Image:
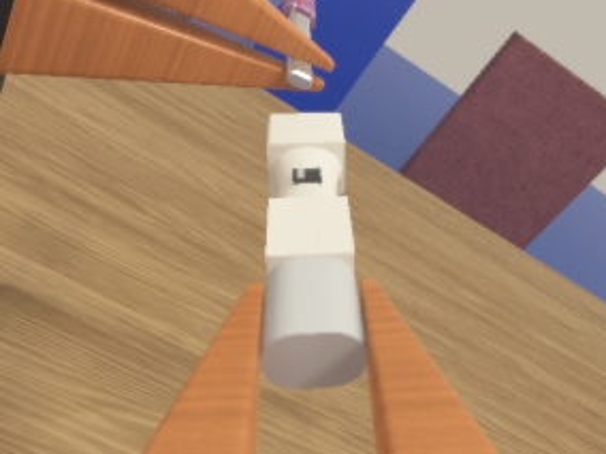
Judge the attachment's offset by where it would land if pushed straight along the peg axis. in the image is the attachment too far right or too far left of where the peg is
too far right
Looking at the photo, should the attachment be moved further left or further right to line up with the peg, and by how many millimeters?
Further left, 1.4 mm
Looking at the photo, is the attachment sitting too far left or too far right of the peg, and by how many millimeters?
Too far right, 1.4 mm
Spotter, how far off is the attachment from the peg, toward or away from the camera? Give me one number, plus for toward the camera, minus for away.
-2.9 mm
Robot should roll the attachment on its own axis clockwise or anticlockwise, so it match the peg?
clockwise
